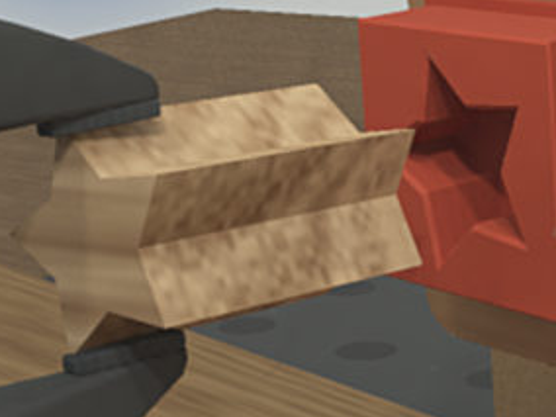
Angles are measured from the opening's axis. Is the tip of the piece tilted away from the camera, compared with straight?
Yes
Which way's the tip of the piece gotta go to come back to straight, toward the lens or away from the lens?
Toward
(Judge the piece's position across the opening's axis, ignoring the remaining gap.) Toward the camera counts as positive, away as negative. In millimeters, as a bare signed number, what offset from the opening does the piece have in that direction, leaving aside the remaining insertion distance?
-1
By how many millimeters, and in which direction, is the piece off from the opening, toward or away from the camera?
1 mm away from the camera
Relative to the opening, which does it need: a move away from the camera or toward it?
toward
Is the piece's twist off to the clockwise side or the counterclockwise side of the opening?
counterclockwise
